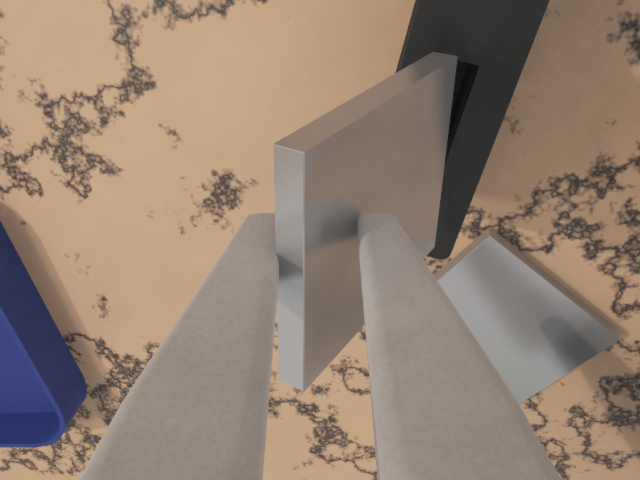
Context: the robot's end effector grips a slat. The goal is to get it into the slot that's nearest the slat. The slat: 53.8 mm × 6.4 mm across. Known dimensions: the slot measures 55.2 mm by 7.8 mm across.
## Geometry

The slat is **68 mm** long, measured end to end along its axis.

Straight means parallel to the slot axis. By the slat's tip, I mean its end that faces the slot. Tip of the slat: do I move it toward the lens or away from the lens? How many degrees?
Toward the lens, 2.7°

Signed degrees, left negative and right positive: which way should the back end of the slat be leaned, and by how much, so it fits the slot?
+21.6°

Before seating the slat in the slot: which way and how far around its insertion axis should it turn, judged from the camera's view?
clockwise 11.4°

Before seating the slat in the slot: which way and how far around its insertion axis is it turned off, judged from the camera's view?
counterclockwise 11.4°

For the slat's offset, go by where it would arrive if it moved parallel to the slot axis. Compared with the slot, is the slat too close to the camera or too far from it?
Too close

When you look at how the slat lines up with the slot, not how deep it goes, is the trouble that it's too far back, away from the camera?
No

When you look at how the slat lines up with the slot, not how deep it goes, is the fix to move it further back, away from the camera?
Yes
